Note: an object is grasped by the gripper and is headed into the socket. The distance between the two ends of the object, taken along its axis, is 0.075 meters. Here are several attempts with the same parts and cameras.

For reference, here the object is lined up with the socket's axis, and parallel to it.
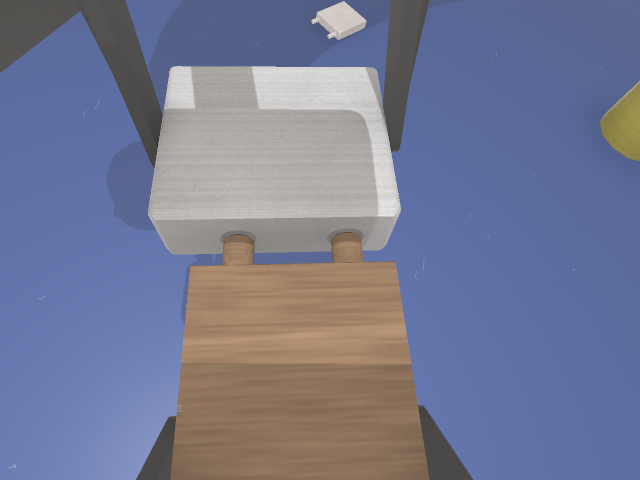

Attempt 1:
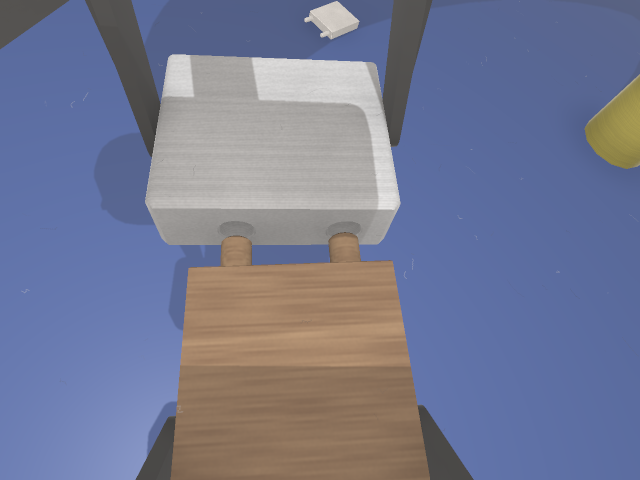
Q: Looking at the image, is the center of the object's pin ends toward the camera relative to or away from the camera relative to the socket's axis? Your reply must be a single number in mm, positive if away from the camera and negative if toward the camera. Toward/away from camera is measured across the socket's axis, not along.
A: +2.3
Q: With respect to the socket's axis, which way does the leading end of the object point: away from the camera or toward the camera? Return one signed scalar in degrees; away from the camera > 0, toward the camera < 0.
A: +1
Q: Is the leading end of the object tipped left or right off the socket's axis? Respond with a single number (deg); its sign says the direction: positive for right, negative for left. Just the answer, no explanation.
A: -1
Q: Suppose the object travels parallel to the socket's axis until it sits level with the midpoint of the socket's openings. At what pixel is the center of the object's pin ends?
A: (290, 235)

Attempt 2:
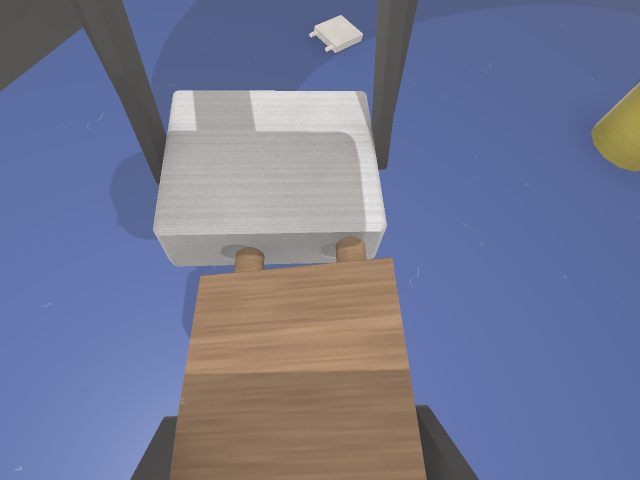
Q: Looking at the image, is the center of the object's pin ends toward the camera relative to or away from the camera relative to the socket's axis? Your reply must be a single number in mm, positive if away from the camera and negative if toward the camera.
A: -2.8
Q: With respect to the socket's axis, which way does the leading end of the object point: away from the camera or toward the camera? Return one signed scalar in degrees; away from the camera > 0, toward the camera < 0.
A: +8
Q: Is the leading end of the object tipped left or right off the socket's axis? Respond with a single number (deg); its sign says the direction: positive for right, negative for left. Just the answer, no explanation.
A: +2
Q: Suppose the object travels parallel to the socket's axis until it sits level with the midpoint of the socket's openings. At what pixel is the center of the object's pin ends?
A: (299, 246)

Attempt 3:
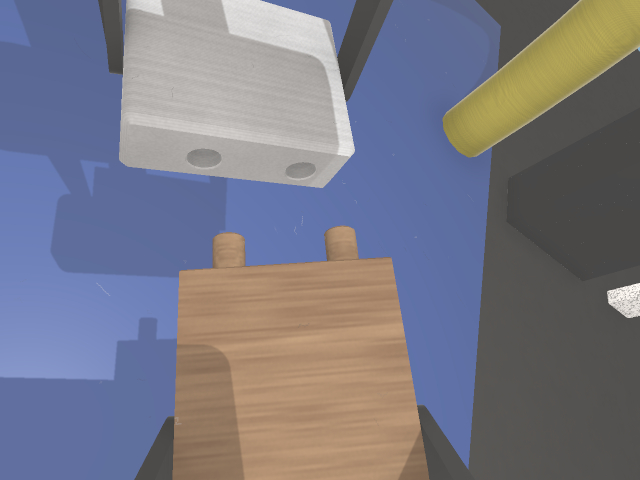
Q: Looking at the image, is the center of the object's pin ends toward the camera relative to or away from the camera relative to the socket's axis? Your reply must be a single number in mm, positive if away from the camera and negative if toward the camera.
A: -3.8
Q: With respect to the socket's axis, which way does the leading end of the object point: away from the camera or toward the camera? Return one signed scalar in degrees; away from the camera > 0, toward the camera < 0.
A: +1
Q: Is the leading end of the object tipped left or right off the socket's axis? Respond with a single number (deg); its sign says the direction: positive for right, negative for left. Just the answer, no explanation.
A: +2
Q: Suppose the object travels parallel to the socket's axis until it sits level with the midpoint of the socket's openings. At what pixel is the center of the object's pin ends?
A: (275, 156)
